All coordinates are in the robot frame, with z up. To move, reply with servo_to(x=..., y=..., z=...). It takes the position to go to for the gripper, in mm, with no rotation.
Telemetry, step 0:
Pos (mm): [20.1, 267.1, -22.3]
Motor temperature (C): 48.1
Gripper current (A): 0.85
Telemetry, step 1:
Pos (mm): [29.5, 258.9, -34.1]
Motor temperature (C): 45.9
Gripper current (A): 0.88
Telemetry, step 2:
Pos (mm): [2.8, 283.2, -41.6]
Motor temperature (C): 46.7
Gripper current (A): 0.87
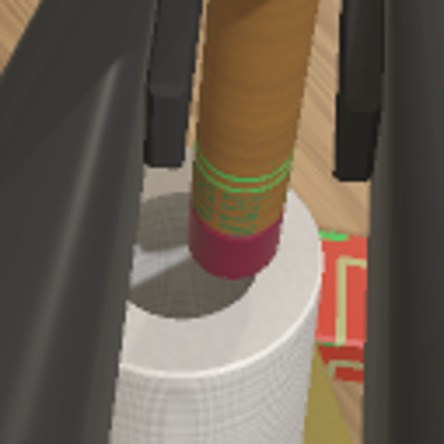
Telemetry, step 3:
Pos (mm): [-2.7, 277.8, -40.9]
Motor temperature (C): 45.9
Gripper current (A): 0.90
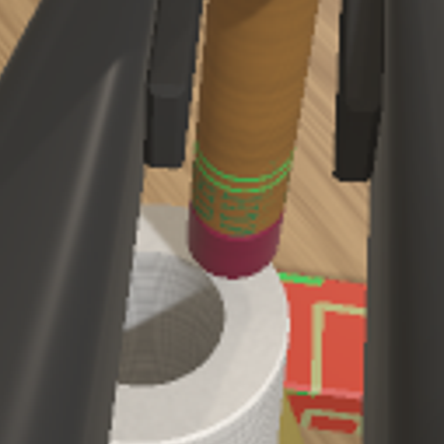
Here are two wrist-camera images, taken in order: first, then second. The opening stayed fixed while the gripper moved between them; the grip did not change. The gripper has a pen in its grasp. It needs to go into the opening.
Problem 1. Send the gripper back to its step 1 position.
servo_to(x=29.5, y=258.9, z=-34.1)
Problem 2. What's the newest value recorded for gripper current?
0.90 A
